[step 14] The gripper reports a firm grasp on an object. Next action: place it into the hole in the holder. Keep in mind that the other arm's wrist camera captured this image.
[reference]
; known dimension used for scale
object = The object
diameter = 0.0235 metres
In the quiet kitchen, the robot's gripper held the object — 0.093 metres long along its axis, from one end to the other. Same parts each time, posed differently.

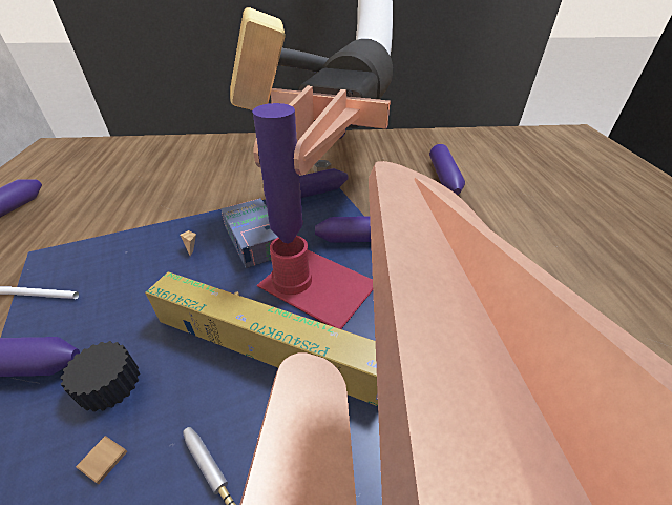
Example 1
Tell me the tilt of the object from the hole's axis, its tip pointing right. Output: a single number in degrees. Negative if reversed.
0
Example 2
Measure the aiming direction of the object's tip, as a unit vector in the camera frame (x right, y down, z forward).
[0.00, 0.76, 0.65]

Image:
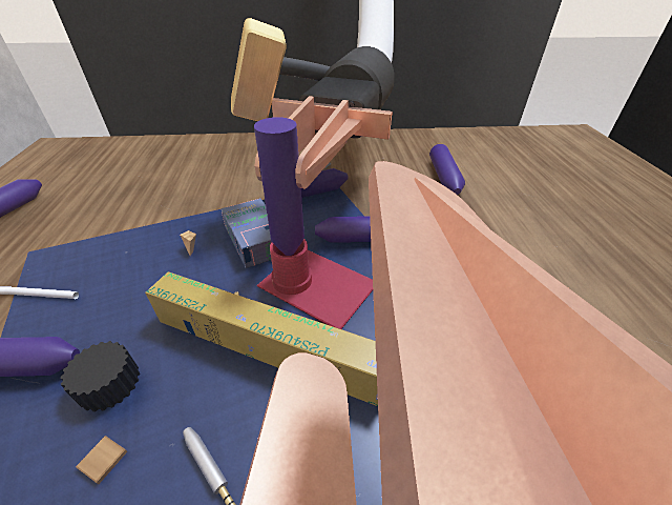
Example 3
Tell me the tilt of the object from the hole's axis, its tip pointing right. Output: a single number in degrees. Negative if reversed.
0
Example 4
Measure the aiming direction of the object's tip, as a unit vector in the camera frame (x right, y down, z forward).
[0.00, 0.76, 0.65]

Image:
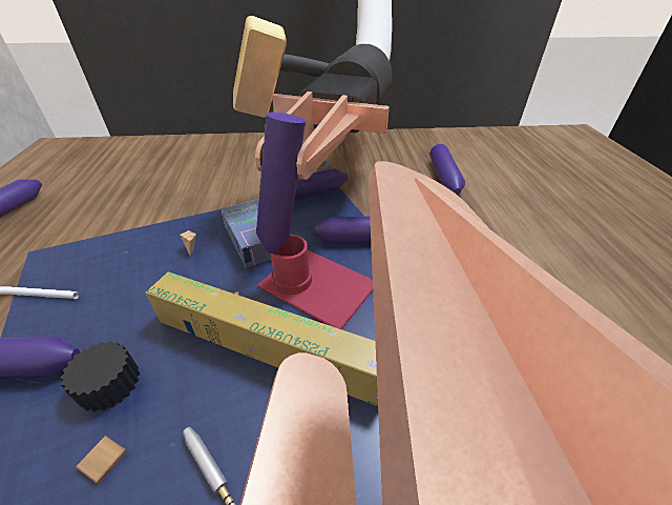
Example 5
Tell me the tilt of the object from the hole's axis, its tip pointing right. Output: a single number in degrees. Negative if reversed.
-12
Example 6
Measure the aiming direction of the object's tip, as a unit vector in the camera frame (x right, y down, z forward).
[-0.19, 0.84, 0.51]

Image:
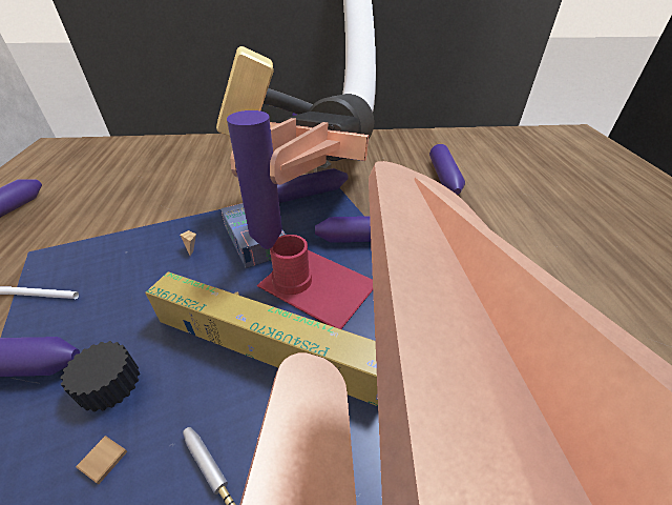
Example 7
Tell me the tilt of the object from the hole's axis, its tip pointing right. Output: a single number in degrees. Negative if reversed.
0
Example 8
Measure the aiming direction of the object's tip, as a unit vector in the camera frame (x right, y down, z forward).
[-0.01, 0.76, 0.65]

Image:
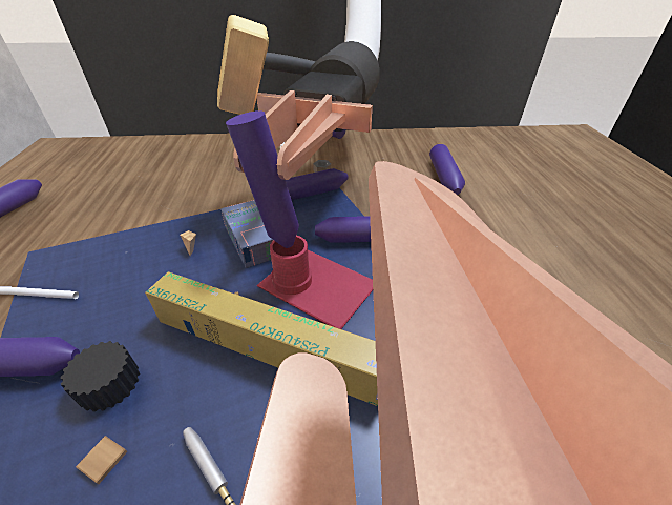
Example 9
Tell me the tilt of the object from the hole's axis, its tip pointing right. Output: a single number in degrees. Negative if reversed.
10
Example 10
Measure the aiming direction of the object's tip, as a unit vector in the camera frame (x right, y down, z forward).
[0.19, 0.79, 0.59]

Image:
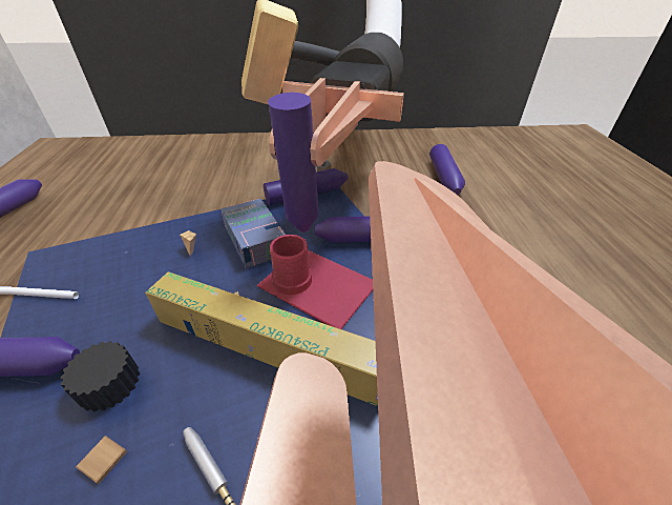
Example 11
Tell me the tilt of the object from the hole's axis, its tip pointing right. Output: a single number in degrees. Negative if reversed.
2
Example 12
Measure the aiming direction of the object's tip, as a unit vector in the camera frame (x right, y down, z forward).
[0.02, 0.70, 0.71]
